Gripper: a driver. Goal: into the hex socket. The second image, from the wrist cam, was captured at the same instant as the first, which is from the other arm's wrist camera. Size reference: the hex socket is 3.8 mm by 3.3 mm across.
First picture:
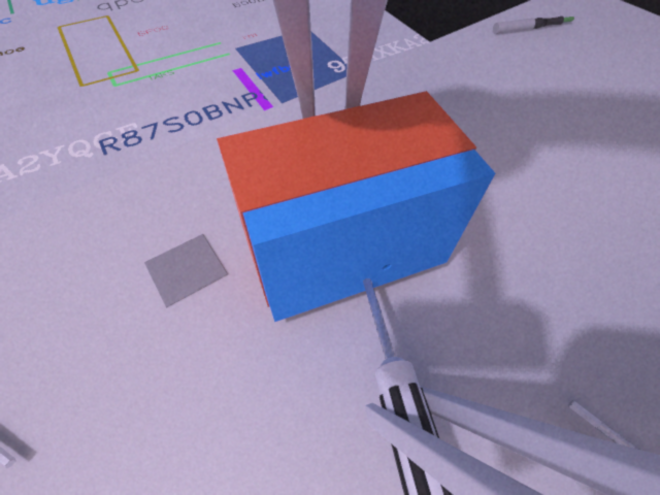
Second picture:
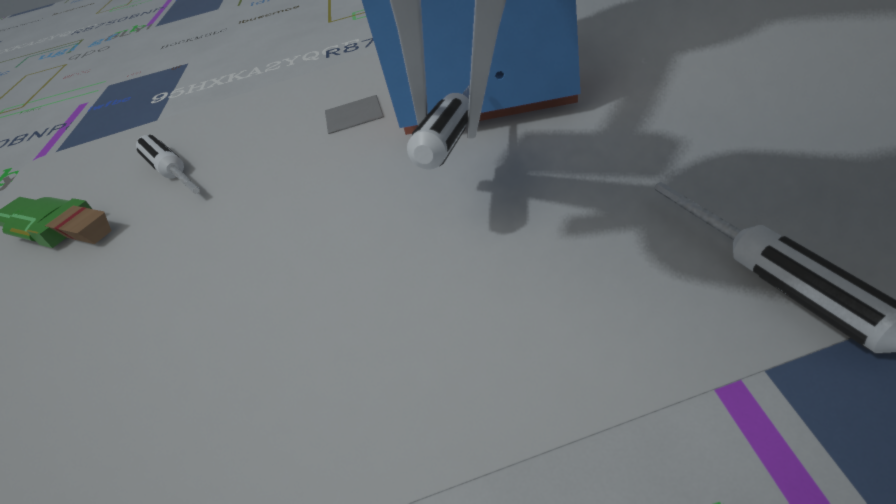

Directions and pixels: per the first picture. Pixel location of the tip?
(367, 280)
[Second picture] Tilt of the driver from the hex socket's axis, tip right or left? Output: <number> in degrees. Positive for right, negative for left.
12
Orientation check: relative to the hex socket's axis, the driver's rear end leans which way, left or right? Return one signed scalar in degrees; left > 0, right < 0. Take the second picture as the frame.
12
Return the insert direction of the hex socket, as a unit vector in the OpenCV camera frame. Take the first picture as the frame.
[-0.36, -0.78, 0.51]
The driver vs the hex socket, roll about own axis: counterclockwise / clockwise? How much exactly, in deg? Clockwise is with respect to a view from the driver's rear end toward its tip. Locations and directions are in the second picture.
Unclear from this view: somewhere between 32 deg clockwise and 2 deg clockwise. I'd look again from closer, or from another side.
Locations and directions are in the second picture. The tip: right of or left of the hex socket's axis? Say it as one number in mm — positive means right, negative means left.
-9.5
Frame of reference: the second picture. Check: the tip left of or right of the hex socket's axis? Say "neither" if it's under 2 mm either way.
Left
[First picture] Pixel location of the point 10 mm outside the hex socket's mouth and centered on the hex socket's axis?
(398, 289)
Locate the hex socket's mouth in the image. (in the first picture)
(386, 267)
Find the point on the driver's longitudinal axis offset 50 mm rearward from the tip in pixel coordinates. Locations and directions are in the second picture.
(446, 122)
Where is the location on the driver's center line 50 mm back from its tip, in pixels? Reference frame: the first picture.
(408, 417)
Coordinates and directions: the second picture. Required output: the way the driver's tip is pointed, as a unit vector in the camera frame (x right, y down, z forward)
[0.24, -0.53, 0.82]
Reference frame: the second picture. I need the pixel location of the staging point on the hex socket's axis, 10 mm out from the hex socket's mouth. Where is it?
(501, 86)
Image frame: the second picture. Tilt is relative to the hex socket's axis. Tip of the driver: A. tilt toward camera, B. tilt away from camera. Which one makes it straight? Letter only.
A
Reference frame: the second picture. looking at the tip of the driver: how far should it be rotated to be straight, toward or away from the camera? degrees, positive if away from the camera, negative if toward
-11°
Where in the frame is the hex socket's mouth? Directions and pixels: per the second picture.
(499, 75)
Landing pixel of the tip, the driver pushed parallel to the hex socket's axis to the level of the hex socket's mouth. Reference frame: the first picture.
(363, 274)
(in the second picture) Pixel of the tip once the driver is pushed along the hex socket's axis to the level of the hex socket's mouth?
(476, 79)
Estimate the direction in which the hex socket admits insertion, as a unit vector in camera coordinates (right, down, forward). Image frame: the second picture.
[0.00, -0.66, 0.75]
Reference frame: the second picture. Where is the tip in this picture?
(476, 81)
